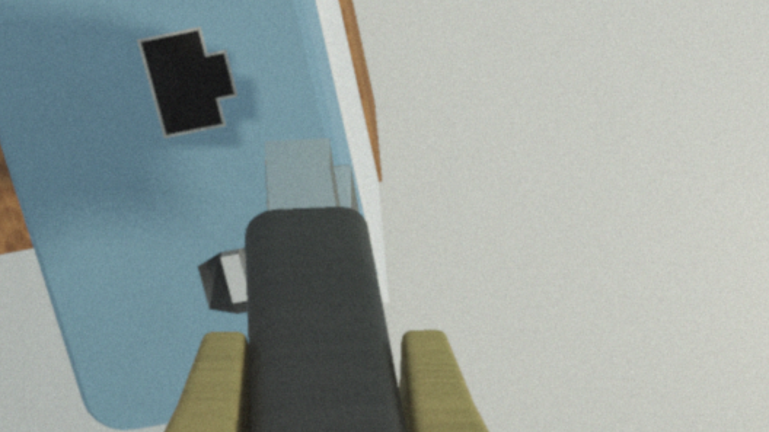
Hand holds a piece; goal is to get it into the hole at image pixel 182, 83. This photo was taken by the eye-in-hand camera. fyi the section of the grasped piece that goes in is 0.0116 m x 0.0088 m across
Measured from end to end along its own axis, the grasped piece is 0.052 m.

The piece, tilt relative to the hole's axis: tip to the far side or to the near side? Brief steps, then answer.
If it were straight, the piece would be seen about 25° from end-on
It's seen about 32° from end-on
Its rear end leans 32 - 25 = 7° to the far side, so its tip points to the near side
=> near side
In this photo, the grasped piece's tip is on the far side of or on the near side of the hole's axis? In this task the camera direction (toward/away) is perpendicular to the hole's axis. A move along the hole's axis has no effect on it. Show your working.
Tip at (298, 186), hole at (182, 83)
Gap along the axis ≈ 16.2 mm
Pushed straight in, it lands at (301, 126)
Its miss has a component of 23.1 px to the far side
Scale that way ≈ 8.01 px/mm
Offset = 23.1 / 8.01 = 2.9 mm
=> far side
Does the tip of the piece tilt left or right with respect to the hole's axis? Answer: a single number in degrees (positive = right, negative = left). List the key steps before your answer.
Tip at (298, 186)
30 mm back along its center line: (318, 378)
If it were straight, that would be at (290, 343)
The difference has a component of 34.8 px right
At about 12.03 px/mm, that's 34.8 / 12.03 = 2.9 mm
Its rear end leans asin(2.9 / 30) = 6° that way, so its tip points left
=> -6
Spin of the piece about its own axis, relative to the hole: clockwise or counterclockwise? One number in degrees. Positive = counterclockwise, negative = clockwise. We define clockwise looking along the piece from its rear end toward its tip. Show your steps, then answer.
Across its tip, its midline runs from (255, 188) to (340, 184)
Matched to the hole, that would run from (257, 195) to (339, 177)
So it's rolled about 11° clockwise
=> -11
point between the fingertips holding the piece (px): (325, 385)
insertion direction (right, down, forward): [0.02, -0.32, 0.95]
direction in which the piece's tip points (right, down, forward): [-0.06, -0.42, 0.90]
